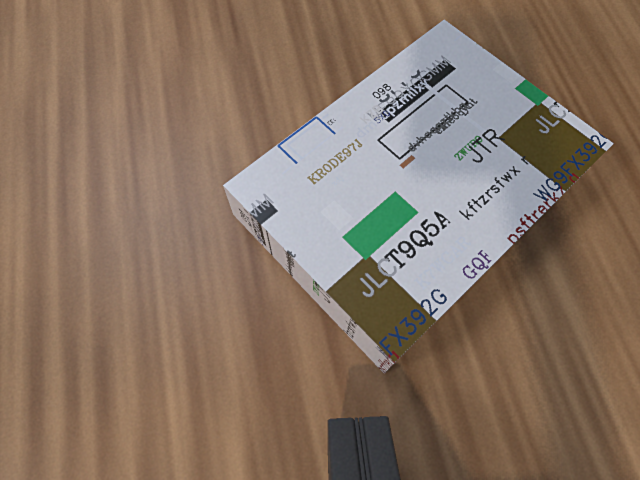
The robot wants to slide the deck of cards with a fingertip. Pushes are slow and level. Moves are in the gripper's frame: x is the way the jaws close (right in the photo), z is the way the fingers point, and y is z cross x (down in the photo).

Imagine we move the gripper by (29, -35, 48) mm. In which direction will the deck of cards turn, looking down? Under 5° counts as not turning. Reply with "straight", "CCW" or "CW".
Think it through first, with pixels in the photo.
The push goes from (357, 444) to (445, 212).
In the photo, it goes mostly up.
The center of mass is at (416, 180). Projected to the push's height, it's at (419, 172).
The push's line passes right of the center of mass.
Pushing up, right of the center of mass, turns it counterclockwise.
Answer: CCW
